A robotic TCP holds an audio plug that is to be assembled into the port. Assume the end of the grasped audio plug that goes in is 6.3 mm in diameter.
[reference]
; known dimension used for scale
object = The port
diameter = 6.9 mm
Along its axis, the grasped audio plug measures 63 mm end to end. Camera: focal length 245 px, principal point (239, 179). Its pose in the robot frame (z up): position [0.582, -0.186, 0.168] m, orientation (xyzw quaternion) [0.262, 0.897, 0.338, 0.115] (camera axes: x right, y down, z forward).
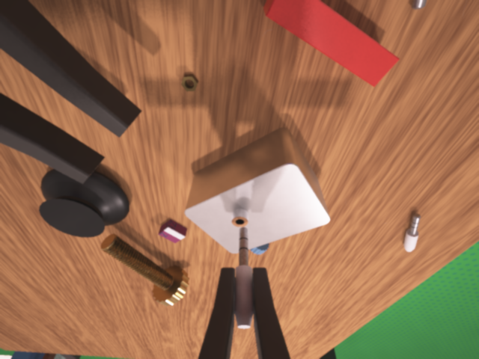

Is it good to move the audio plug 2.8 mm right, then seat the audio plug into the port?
No. That move goes the wrong way. Tilt the audio plug's tail end 5 deg closer to the camera, pivoting on its leading end. Shift the audio plug 2.8 mm left. Then push it straight in.
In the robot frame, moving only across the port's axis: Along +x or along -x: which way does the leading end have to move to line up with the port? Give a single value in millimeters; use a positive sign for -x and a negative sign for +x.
-2.5
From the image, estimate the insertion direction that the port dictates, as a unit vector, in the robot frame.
[0.00, 0.00, -1.00]
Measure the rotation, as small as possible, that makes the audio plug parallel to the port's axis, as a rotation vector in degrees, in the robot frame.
[5, -1, 0]
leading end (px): (243, 228)
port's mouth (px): (239, 221)
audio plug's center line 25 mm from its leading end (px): (243, 261)
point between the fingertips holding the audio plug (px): (243, 278)
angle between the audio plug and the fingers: 20 deg
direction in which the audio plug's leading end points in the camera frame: [0.01, -0.72, 0.69]
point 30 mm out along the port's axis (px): (238, 258)
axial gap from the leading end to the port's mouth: 6.3 mm
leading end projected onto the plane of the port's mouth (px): (243, 221)
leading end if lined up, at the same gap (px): (239, 228)
